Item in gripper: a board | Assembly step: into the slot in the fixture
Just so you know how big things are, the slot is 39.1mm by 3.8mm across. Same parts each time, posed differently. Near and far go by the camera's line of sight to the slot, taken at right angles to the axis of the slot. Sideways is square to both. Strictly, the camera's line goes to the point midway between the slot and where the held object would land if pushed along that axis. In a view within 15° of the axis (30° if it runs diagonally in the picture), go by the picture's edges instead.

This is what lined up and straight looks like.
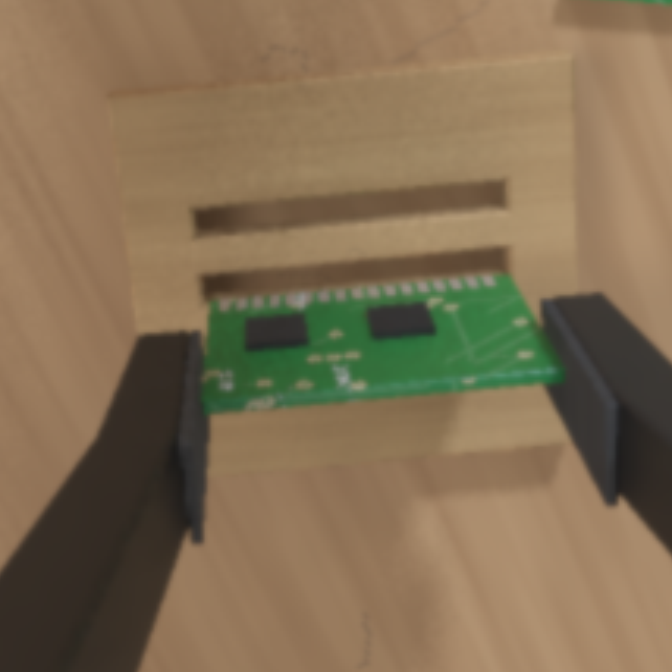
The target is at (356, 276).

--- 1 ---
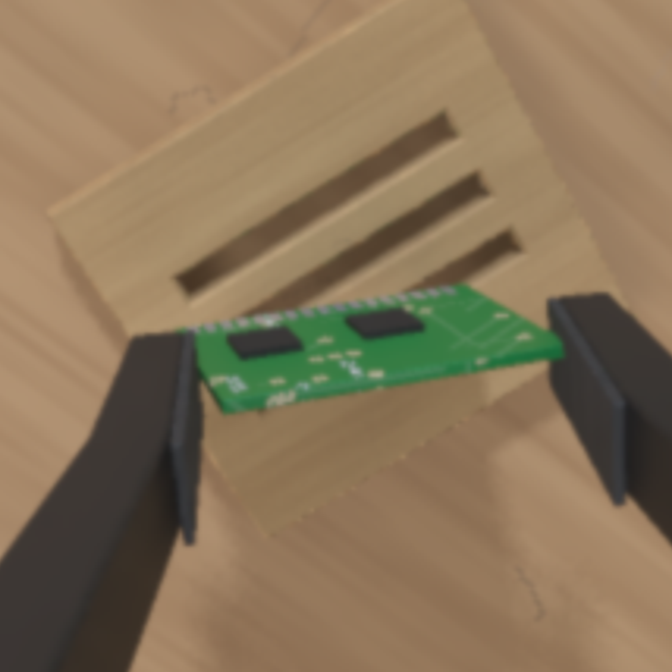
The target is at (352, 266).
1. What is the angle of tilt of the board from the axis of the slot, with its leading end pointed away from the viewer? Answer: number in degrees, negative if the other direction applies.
0
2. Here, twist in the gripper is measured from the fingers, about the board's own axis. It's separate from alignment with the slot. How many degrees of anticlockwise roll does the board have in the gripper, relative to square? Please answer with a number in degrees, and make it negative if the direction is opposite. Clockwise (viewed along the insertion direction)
1
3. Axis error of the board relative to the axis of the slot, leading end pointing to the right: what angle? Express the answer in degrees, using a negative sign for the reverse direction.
-7
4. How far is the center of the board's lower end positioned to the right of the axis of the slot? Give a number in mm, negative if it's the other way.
-5.9
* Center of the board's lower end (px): (323, 311)
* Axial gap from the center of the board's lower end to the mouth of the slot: 5.0 mm

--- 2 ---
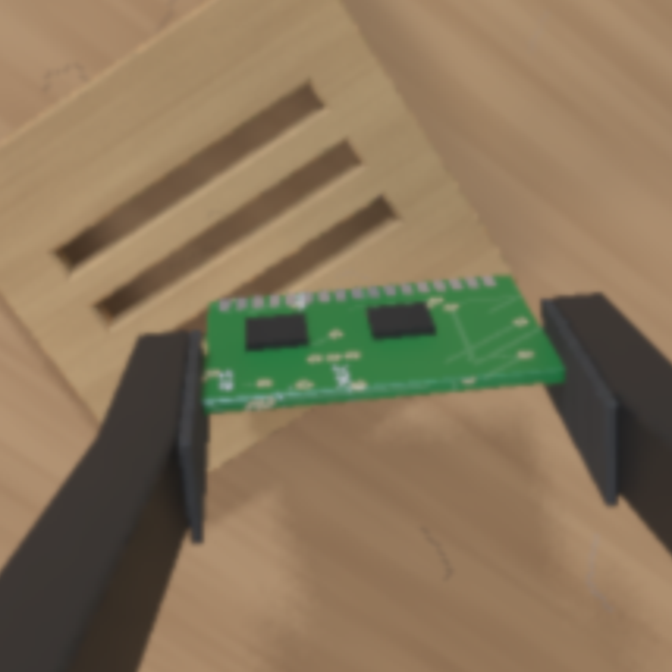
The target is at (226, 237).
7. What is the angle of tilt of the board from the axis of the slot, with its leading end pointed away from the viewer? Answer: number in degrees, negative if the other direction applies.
-1
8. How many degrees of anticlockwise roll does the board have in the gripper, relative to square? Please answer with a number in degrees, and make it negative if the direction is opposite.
0
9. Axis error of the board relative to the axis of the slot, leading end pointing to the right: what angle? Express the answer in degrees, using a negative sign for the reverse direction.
1
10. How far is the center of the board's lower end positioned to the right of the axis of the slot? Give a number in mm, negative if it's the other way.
15.5
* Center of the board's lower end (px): (359, 293)
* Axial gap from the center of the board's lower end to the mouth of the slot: 9.9 mm

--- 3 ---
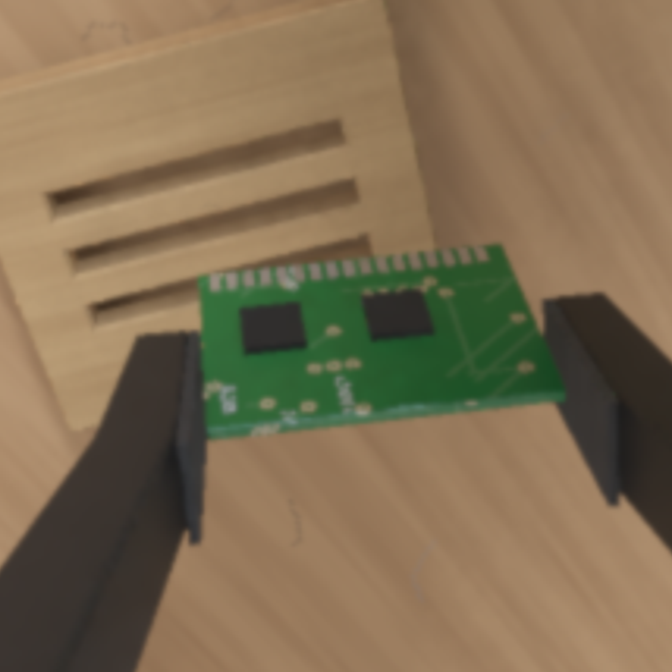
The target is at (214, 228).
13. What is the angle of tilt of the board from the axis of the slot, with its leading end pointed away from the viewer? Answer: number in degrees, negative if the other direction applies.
0
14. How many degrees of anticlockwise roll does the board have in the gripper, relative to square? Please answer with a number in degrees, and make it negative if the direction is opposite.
0
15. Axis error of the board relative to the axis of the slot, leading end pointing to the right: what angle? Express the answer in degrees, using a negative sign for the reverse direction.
0
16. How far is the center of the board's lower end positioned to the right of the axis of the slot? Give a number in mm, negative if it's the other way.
16.3
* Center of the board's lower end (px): (350, 264)
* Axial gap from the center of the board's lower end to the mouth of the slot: 16.9 mm

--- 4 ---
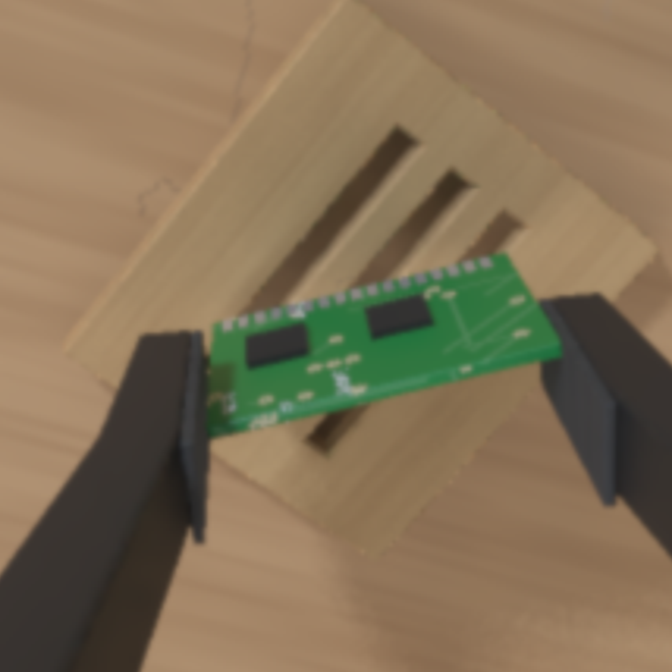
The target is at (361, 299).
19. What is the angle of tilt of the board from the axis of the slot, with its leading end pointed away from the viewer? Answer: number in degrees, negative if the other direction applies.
3
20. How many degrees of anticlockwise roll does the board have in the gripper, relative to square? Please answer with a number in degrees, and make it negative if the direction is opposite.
9
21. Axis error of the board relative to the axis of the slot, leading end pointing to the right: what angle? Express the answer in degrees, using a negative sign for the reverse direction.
2
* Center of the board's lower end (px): (360, 293)
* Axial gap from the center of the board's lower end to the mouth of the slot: 3.7 mm

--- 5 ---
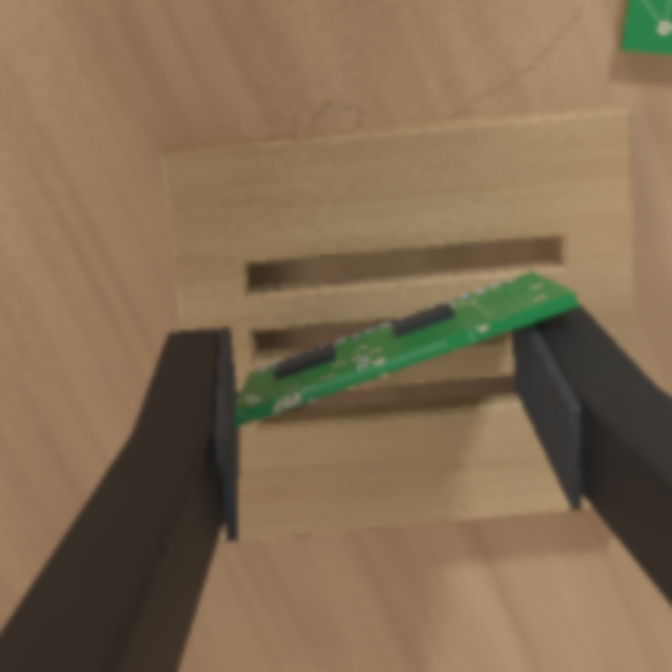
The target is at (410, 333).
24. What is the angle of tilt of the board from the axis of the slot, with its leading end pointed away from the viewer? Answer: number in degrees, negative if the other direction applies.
11
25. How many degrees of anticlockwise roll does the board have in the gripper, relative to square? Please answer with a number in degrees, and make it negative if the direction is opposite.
15
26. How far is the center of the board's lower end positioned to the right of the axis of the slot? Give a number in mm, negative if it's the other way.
-2.0
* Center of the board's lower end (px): (391, 327)
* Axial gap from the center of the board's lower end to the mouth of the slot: 2.0 mm

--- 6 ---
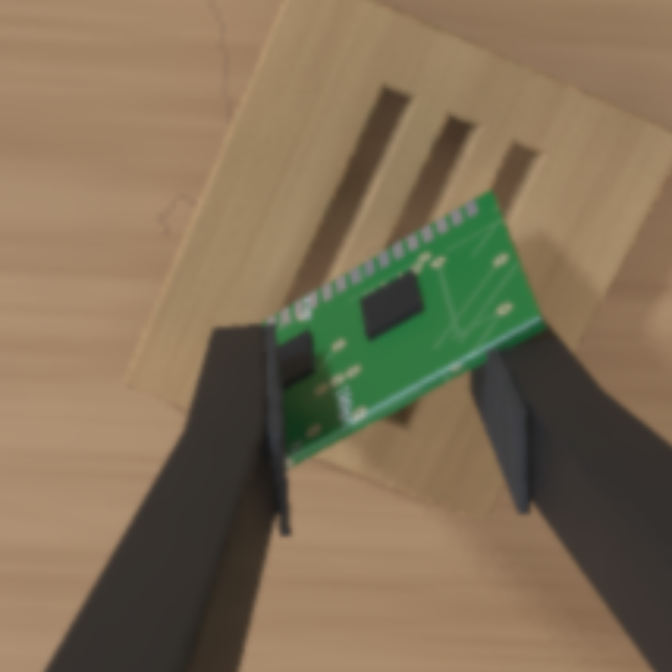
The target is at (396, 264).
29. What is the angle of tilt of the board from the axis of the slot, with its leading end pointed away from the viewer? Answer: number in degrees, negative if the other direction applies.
-9
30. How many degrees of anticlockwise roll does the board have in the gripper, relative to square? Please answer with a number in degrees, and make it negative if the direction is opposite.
28
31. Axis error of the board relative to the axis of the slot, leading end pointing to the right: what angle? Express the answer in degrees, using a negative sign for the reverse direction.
3
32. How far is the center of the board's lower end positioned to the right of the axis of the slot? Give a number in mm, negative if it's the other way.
-4.5
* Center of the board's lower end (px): (360, 270)
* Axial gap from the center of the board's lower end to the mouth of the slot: 4.5 mm

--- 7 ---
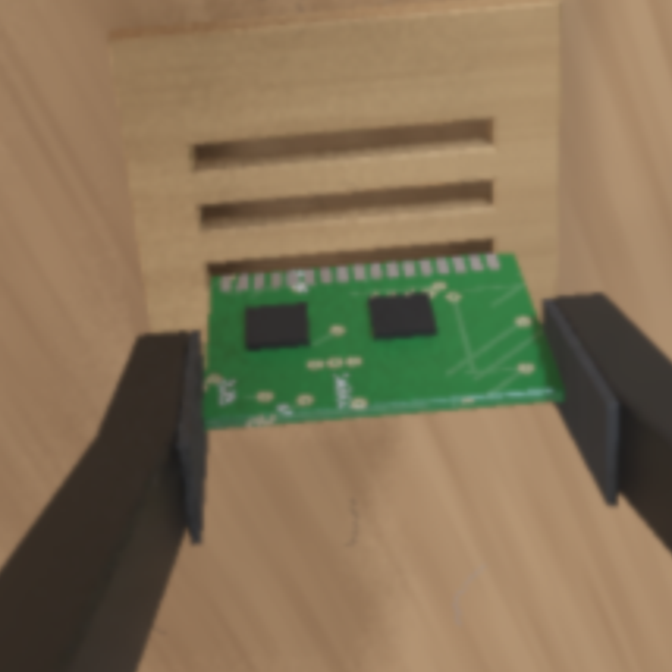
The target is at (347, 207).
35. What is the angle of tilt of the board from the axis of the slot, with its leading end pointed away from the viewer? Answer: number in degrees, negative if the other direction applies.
0
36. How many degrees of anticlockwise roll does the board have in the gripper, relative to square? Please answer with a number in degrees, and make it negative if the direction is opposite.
0
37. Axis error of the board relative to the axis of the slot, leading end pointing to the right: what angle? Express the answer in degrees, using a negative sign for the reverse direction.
0
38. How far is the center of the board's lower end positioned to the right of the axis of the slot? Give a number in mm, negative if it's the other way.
0.7
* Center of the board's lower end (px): (362, 269)
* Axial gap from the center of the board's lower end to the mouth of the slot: 18.4 mm
